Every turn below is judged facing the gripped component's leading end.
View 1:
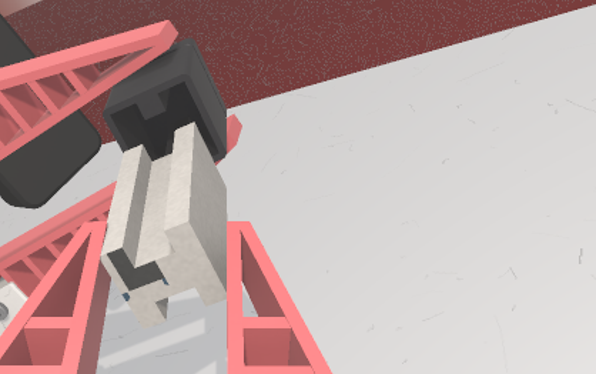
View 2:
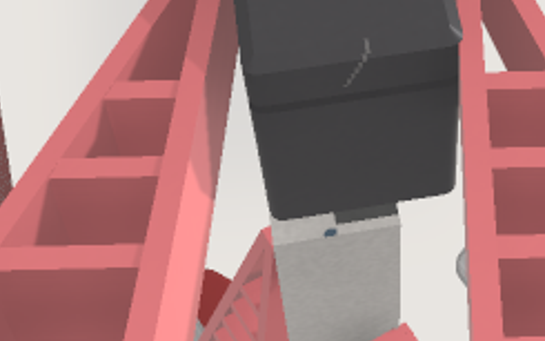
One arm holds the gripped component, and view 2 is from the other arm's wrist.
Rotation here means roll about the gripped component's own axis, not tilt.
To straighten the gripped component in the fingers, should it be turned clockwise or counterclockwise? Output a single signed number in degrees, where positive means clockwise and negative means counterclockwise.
-23.5

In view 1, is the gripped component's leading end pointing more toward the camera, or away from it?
away

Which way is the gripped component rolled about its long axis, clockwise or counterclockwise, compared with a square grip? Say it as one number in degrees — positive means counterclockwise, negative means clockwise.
-23.5
